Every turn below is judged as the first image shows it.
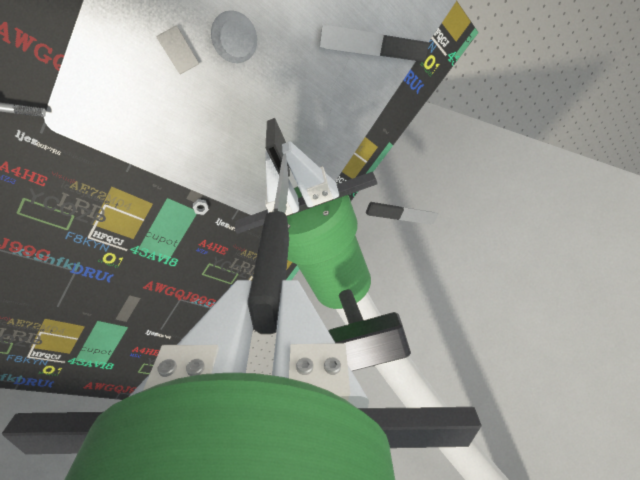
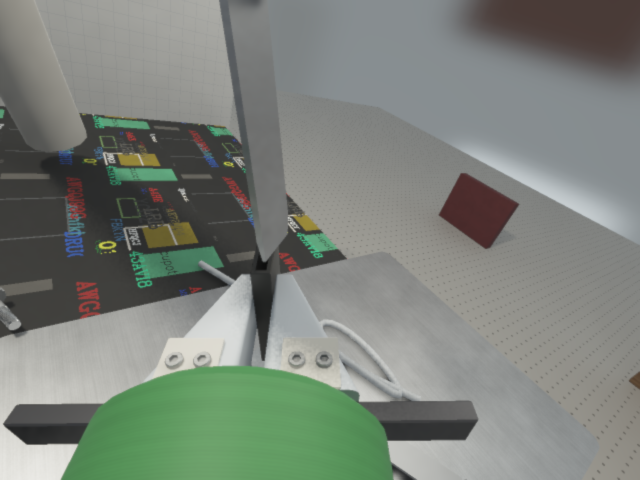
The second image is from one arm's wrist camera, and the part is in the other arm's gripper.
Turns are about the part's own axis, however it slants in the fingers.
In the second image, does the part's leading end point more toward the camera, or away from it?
Away
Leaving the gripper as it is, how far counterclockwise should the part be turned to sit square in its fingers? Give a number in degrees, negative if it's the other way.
-2
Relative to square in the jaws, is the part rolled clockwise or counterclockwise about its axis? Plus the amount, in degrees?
2 deg counterclockwise
